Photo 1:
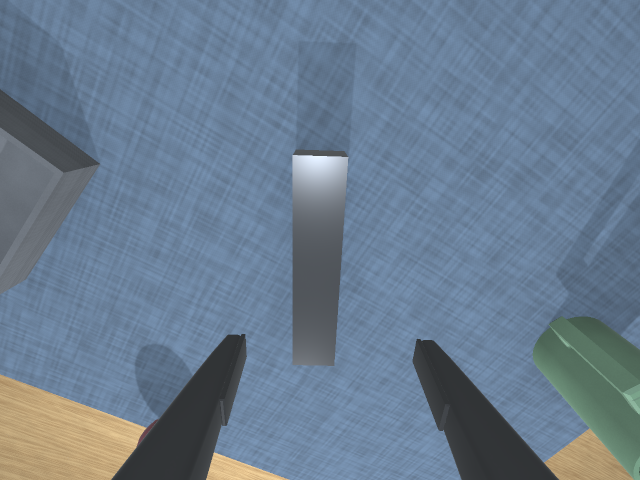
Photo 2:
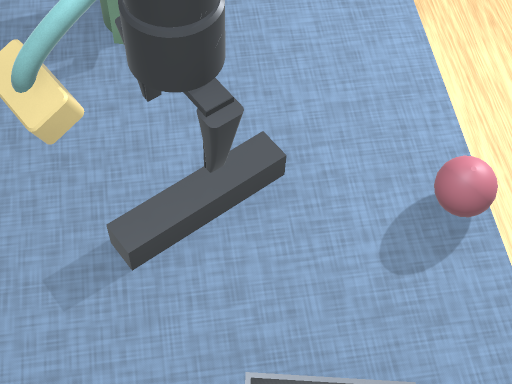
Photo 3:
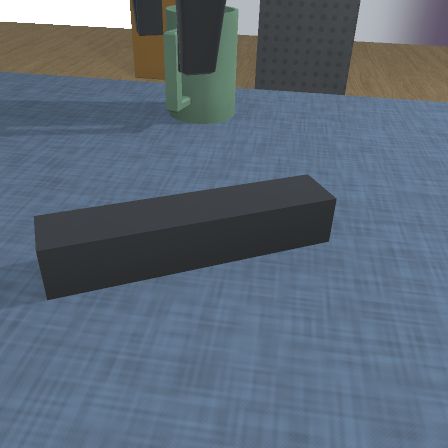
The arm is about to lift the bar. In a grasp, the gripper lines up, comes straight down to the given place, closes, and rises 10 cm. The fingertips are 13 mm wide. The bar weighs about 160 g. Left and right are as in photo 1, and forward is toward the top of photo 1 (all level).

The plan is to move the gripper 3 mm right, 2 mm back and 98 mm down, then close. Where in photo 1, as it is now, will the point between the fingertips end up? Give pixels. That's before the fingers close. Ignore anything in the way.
(330, 258)

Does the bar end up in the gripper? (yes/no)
yes

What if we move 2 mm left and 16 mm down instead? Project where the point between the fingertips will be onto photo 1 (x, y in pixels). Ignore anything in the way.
(324, 325)

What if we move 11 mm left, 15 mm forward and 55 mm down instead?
(308, 263)

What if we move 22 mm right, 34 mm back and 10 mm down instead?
(370, 384)

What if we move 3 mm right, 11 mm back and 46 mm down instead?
(332, 309)
